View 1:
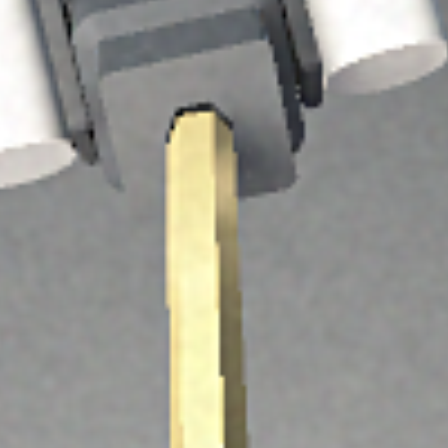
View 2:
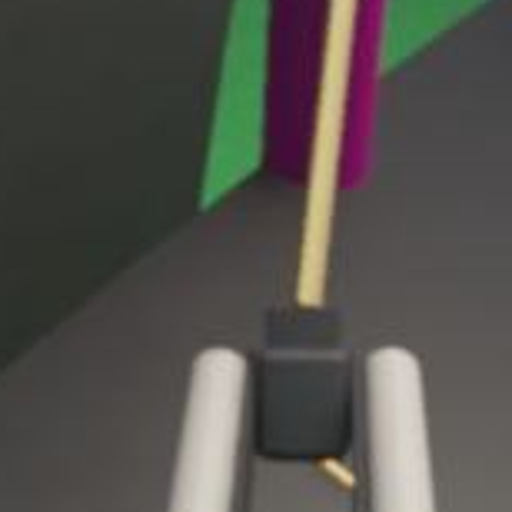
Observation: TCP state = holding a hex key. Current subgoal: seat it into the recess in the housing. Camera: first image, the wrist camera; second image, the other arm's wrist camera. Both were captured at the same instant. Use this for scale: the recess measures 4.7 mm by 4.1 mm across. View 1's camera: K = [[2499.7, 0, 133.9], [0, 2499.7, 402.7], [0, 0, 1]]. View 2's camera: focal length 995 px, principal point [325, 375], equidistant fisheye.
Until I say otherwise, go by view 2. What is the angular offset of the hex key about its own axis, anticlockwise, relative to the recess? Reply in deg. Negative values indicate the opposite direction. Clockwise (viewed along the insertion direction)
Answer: 0

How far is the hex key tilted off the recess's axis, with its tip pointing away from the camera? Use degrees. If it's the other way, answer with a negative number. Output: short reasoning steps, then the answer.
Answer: Tip at [305, 307]
50 mm back along its center line: [338, 26]
If it were straight, that would be at [312, 16]
The difference has a component of 7.7 px further from the camera
At about 2.02 px/mm, that's 7.7 / 2.02 = 3.8 mm
Its back end leans asin(3.8 / 50) = 4° that way, so its tip points nearer to the camera
Final answer: -4

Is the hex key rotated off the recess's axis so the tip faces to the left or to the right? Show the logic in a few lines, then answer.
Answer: Tip at [305, 307]
50 mm back along its center line: [338, 26]
If it were straight, that would be at [312, 16]
The difference has a component of 26.7 px to the right
At about 5.81 px/mm, that's 26.7 / 5.81 = 4.6 mm
Its back end leans asin(4.6 / 50) = 5° that way, so its tip points to the left
Final answer: Left

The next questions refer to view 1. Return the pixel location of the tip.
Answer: [200, 136]

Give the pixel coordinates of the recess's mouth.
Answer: [199, 132]

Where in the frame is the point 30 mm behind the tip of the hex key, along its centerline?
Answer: [207, 384]

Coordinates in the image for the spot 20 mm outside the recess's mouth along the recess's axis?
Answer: [225, 259]

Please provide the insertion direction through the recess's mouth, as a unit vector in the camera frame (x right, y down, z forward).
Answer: [-0.06, -0.49, 0.87]

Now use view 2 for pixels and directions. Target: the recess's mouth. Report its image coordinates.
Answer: [306, 311]

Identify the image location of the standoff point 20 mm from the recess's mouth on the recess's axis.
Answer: [308, 190]

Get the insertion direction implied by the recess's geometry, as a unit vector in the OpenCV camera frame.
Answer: [-0.02, 1.00, -0.01]

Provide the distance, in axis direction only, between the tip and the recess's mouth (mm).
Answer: 0.7 mm

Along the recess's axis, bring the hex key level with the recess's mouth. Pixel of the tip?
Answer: [305, 311]

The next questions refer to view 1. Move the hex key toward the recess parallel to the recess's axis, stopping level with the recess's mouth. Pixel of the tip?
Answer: [199, 132]
